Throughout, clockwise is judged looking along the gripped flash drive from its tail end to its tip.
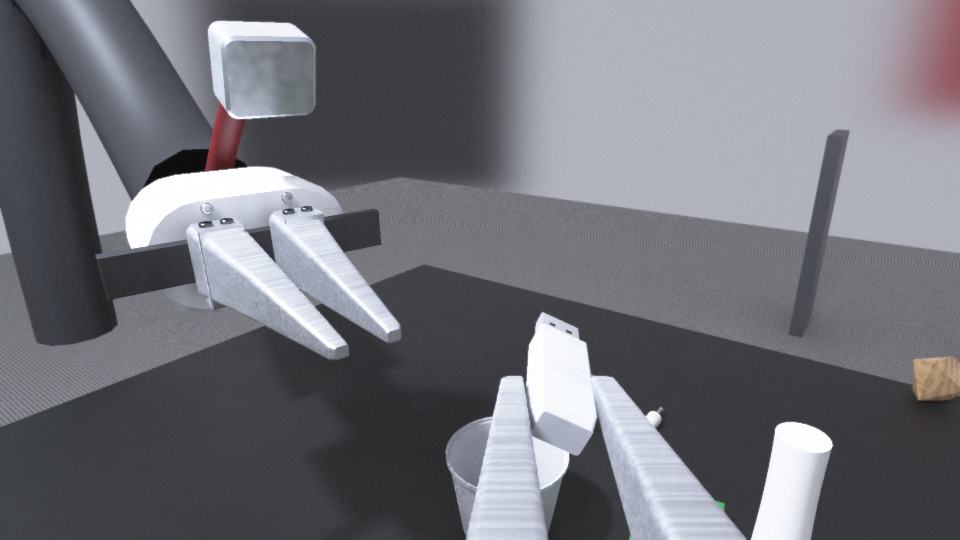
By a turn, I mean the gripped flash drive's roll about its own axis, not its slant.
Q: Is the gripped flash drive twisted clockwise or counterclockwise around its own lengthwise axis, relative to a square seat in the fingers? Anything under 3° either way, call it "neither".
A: Clockwise

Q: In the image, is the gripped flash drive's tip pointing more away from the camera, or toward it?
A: Away

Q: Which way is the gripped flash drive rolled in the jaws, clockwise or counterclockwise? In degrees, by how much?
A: 24.1° clockwise
